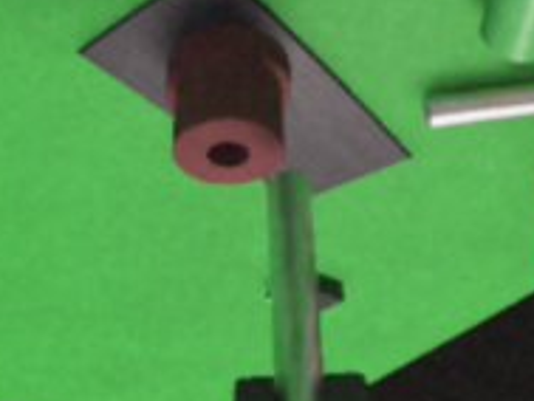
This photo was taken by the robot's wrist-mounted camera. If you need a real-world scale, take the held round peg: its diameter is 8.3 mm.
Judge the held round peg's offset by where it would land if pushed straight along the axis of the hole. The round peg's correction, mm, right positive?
-11 mm

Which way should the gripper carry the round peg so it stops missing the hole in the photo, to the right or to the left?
It should carry it to the left.

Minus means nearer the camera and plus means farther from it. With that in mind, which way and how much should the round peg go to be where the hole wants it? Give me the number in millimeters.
+2 mm
